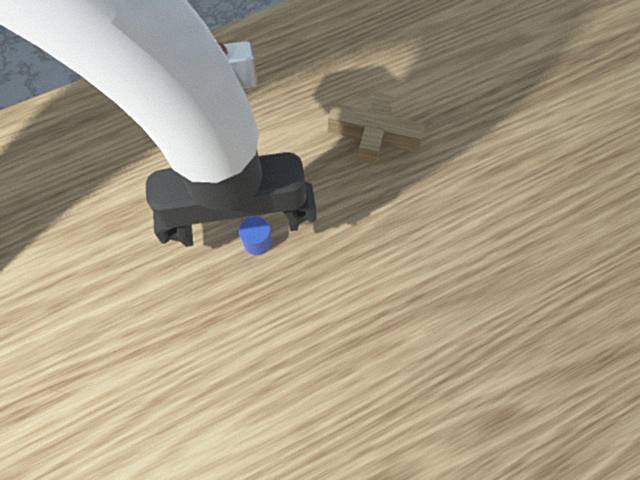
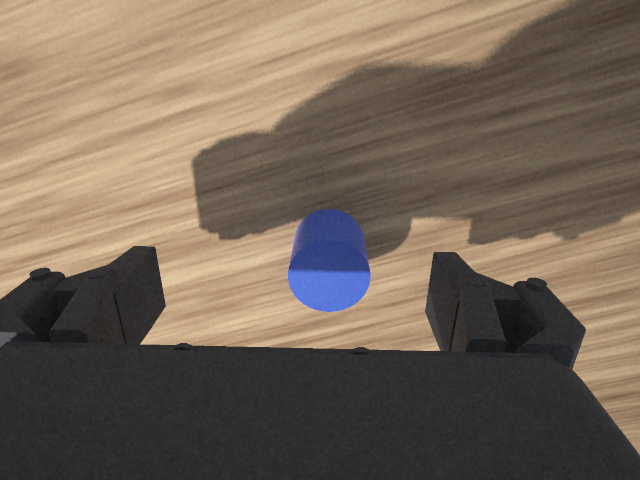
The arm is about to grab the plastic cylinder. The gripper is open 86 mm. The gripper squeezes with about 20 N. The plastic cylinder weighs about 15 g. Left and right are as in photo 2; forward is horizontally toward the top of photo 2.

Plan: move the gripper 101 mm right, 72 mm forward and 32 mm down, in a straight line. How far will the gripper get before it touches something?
About 92 mm

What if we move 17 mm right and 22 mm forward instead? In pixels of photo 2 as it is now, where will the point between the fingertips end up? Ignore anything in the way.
(350, 215)

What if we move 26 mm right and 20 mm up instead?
(382, 317)
